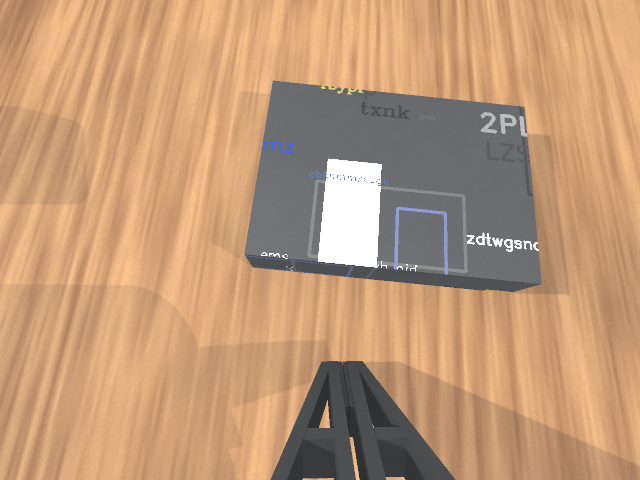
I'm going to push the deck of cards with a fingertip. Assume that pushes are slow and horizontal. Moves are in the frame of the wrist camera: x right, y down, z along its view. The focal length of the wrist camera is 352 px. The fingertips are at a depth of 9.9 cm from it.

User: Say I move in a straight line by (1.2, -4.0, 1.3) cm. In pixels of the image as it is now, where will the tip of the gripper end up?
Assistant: (377, 235)

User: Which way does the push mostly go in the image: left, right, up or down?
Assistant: up

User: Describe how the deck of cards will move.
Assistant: It slides along with almost no turn.

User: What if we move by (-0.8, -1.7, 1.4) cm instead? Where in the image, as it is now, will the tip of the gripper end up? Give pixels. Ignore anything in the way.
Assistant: (313, 305)
